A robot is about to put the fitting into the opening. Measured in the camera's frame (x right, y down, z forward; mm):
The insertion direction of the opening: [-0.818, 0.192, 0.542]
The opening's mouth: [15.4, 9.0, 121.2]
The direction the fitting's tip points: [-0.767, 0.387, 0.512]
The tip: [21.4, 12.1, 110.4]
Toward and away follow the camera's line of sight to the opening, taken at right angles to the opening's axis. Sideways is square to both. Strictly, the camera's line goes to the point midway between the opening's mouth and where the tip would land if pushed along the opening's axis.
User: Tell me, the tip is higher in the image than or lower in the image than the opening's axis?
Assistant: Lower

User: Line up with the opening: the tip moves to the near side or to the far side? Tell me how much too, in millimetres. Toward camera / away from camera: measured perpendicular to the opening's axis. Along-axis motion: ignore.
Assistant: Far side, 6 mm

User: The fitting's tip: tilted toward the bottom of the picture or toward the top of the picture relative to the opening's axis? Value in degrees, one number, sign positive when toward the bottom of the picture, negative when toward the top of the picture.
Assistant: 12

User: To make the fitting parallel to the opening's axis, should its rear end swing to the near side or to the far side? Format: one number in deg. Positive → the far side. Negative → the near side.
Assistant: 0
